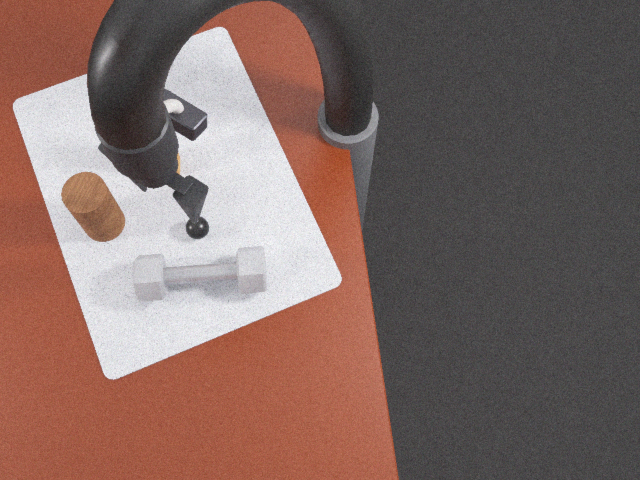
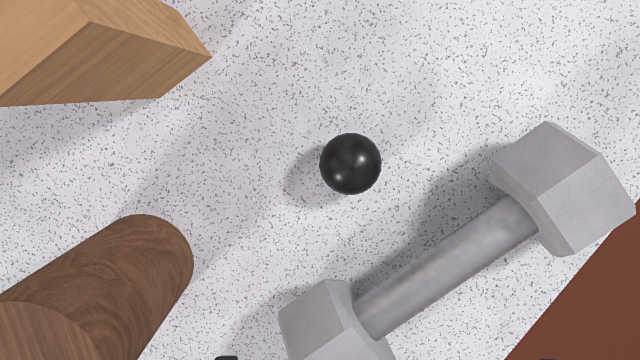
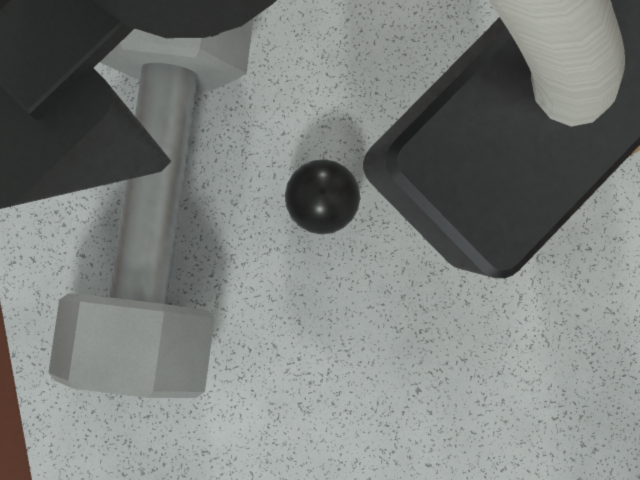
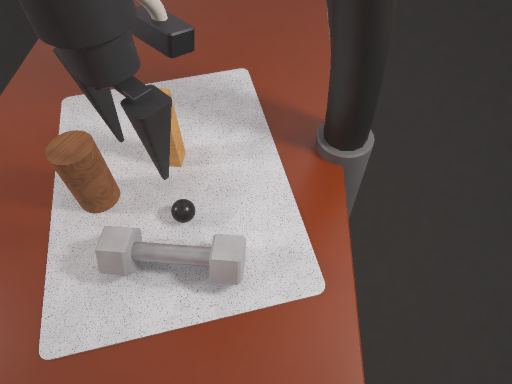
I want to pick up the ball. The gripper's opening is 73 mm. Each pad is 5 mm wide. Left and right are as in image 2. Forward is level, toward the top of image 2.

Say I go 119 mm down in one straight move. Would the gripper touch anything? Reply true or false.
false
